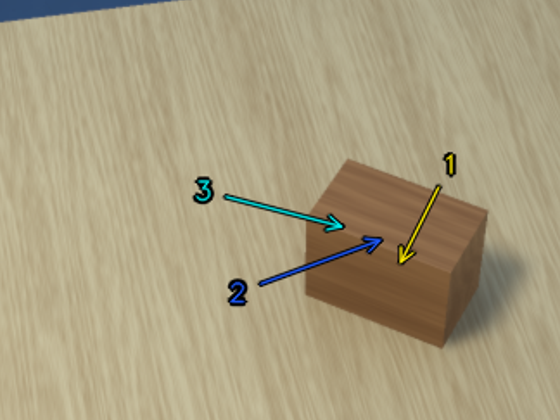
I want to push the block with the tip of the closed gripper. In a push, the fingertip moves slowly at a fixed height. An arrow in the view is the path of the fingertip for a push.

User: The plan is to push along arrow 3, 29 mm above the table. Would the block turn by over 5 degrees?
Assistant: No.
